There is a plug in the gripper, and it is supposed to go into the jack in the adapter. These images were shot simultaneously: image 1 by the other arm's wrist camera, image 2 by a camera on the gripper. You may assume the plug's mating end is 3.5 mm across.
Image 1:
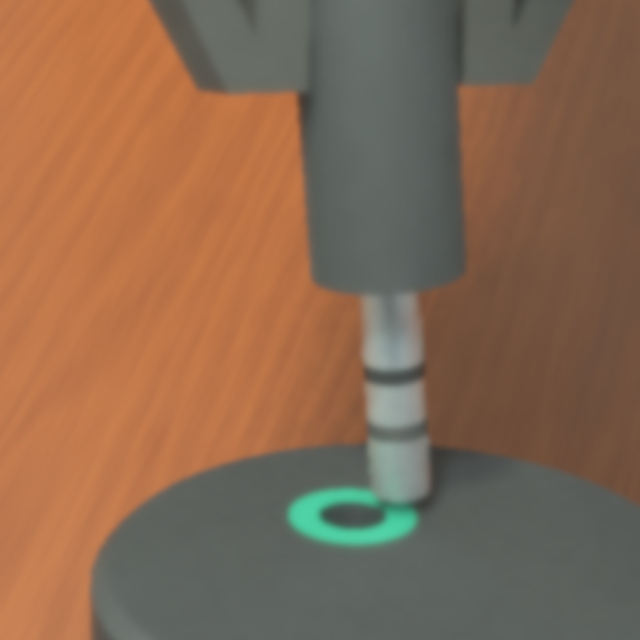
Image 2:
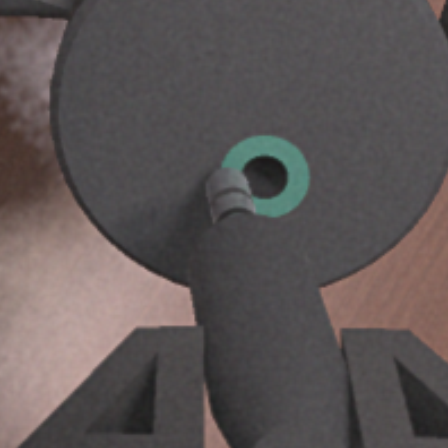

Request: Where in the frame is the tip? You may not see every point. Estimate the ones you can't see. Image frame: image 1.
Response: [401, 496]
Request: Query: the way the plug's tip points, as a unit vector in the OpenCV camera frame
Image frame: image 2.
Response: [-0.05, -0.22, 0.97]
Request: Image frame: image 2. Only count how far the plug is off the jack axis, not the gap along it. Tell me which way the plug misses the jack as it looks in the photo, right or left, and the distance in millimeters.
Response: Left, 3.2 millimeters
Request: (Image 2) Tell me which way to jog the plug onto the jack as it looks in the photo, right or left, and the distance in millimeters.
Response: Right, 3.2 millimeters
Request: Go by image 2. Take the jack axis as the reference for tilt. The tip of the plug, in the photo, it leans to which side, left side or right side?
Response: left
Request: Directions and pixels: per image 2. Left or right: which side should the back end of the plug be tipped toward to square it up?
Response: Left
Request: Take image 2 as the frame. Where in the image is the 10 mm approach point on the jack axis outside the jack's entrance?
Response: [270, 234]
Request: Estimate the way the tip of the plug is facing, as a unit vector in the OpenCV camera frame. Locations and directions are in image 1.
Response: [0.07, 0.96, 0.28]
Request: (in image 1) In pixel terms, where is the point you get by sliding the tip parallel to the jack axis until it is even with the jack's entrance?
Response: [401, 507]
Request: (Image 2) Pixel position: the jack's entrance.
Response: [264, 177]
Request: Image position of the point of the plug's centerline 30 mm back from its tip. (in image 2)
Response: [281, 401]
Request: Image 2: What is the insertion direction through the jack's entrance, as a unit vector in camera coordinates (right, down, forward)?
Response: [0.04, -0.23, 0.97]
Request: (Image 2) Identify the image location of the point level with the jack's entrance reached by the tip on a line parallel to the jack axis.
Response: [226, 180]
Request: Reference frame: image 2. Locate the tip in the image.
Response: [226, 184]
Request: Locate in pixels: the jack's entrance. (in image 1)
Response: [352, 516]
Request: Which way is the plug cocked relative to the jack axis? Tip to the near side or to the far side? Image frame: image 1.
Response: Far side
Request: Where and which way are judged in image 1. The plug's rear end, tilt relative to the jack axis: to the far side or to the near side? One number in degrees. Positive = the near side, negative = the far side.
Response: +2
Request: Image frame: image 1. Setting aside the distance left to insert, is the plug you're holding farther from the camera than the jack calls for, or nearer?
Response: Farther
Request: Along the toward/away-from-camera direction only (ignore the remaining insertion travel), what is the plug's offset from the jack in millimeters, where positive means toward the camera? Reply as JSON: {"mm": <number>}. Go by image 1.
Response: {"mm": -1.5}
